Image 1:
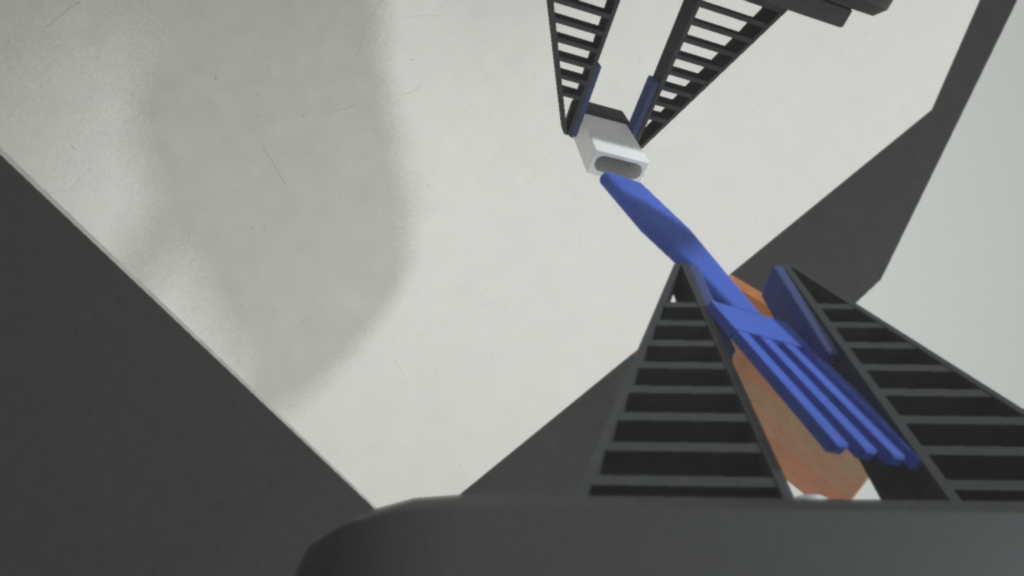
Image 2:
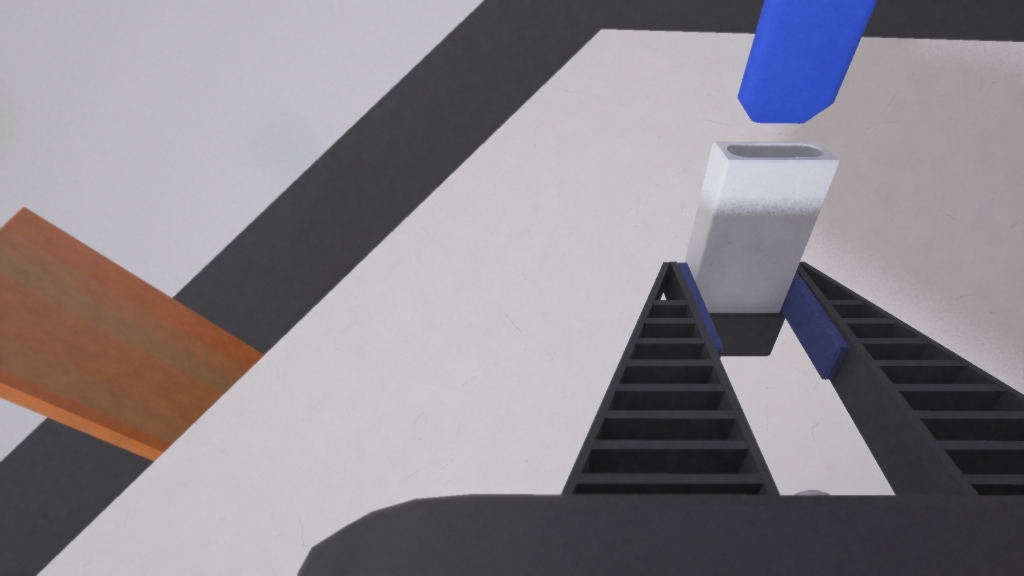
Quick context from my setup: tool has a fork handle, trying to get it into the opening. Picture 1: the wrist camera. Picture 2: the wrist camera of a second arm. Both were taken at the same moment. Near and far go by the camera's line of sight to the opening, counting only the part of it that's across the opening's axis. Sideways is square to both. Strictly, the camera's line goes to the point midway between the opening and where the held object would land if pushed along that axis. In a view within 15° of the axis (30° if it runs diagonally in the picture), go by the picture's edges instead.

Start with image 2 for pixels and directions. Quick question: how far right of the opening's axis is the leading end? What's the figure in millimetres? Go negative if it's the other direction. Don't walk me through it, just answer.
-1.1
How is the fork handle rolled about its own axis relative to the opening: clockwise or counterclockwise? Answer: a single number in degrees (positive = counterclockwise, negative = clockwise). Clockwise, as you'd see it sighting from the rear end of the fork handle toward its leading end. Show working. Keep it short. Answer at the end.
Across its leading end, its midline runs from [750, 118] to [806, 119]
Matched to the opening, that would run from [750, 120] to [805, 118]
So it's rolled about 5° clockwise
=> -5
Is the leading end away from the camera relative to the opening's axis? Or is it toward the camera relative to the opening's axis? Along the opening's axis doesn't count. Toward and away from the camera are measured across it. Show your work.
Image 2: leading end at [778, 119], opening at [774, 150]
Image 1: leading end at [618, 180], opening at [618, 167]
Let g be the gap along the axis, d the offset away from image 2's camera, and s the offset to the right in image 2
s ≈ -1.1 mm
In image 2 it looks 5.4 mm out along the axis: 0.93 g + 0.36 d = 5.4
In image 1 it looks -1.8 mm across the axis (right is positive): -0.95 d - 0.3 s = -1.8
Solving: g = 4.9 mm, d = 2.2 mm
=> away
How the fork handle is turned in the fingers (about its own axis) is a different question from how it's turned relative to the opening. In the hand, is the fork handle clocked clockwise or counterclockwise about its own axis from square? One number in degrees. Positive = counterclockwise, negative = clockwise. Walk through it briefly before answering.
Across its leading end, its midline runs from [750, 118] to [806, 119]
Square in the fingers, that would run from [753, 123] to [801, 114]
So it's rolled about 20° clockwise
=> -20
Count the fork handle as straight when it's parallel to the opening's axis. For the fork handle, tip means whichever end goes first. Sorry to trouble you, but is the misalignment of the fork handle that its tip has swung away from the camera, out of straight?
Yes
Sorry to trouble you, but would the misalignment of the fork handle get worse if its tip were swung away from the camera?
Yes
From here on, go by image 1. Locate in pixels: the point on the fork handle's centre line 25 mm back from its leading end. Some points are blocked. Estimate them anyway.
[642, 206]
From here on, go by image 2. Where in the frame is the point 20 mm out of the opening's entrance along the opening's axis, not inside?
[811, 34]
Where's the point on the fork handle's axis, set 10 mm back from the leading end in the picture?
[796, 65]
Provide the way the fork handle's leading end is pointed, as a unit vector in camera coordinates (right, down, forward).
[0.04, 0.68, 0.73]
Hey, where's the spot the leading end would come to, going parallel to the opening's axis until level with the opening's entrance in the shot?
[770, 144]
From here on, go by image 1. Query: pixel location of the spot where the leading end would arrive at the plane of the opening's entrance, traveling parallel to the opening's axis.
[615, 174]
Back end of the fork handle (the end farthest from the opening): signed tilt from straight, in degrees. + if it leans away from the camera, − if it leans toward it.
-5°
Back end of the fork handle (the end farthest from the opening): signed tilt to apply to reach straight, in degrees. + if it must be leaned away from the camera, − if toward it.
5°
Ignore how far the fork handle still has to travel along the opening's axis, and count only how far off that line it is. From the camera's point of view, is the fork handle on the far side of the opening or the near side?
The far side
